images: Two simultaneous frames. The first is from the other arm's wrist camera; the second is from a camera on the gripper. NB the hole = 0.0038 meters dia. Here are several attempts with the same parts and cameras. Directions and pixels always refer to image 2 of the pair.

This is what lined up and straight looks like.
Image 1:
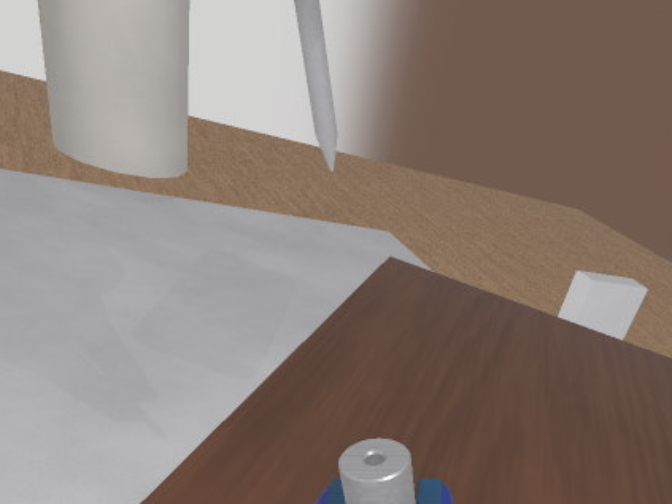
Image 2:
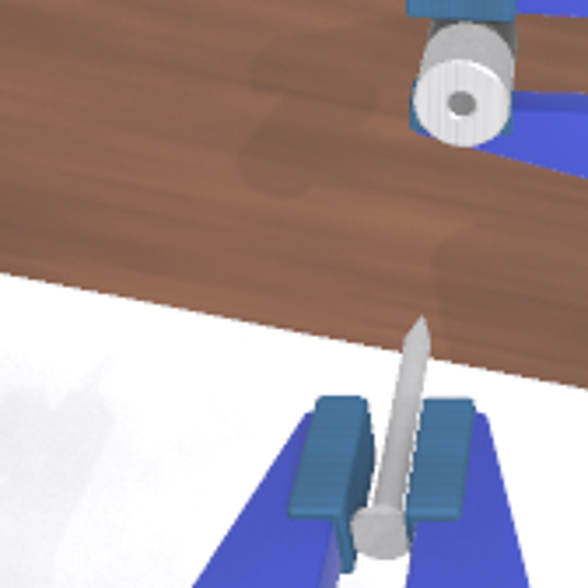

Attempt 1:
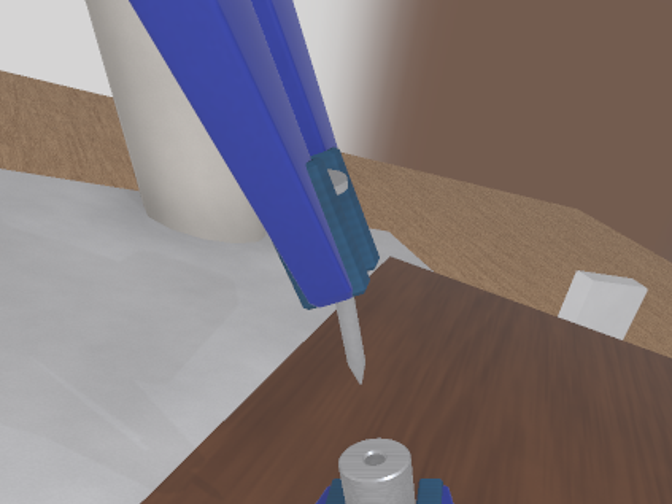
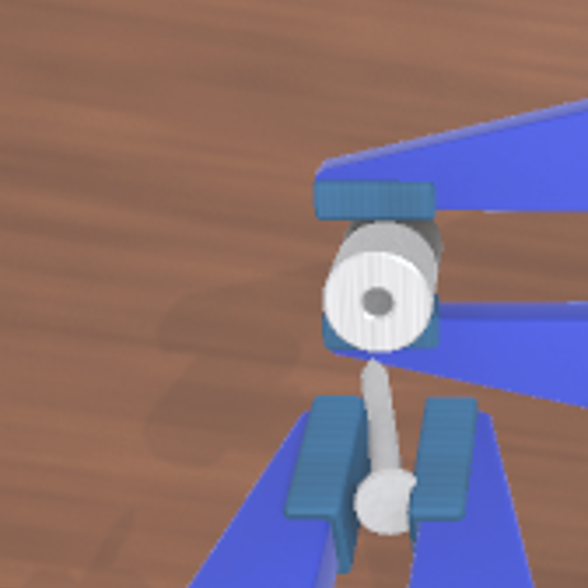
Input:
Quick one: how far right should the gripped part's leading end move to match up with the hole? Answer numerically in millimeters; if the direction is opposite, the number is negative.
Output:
-1.2
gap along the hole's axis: 16.5 mm

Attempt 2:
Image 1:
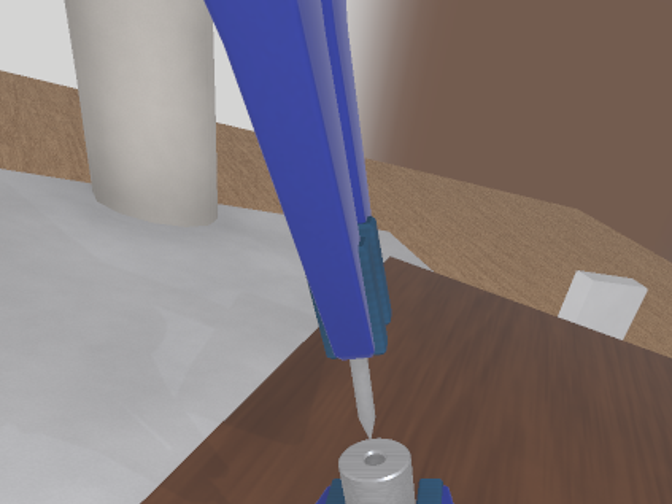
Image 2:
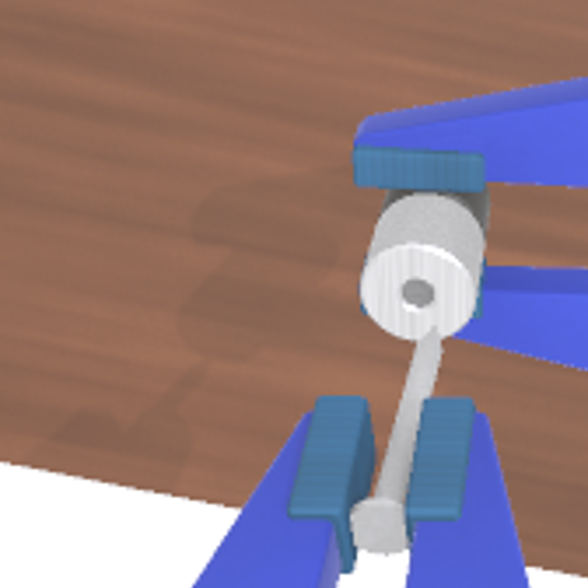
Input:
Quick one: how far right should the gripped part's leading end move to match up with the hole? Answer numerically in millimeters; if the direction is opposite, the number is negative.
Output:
-2.6
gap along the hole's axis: 6.5 mm
